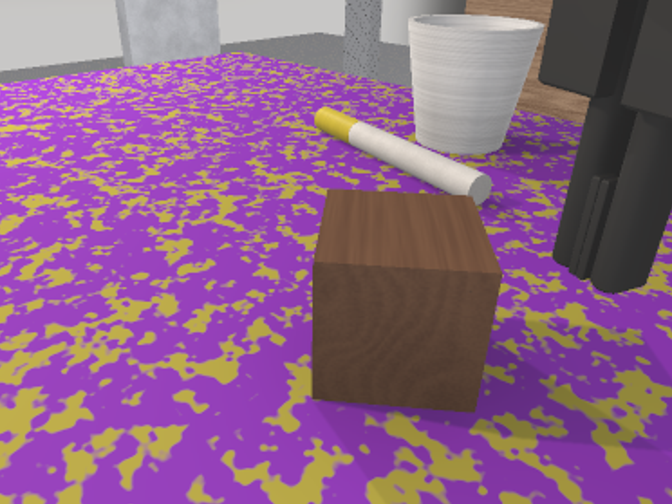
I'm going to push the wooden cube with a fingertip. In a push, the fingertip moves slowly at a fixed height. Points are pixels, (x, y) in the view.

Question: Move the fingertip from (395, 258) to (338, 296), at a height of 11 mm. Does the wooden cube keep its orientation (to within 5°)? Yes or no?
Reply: No
